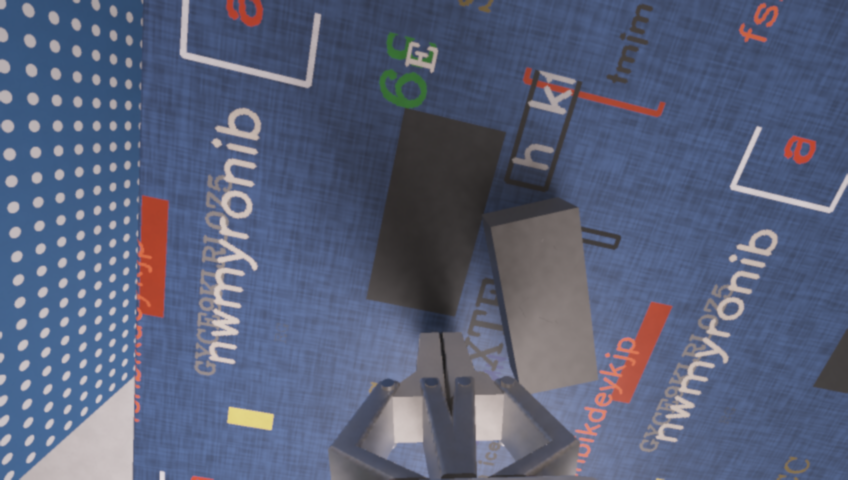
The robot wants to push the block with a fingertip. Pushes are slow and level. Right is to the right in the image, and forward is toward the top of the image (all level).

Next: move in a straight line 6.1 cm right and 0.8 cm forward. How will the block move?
It slides, and turns counterclockwise by about 50° (seen from above).
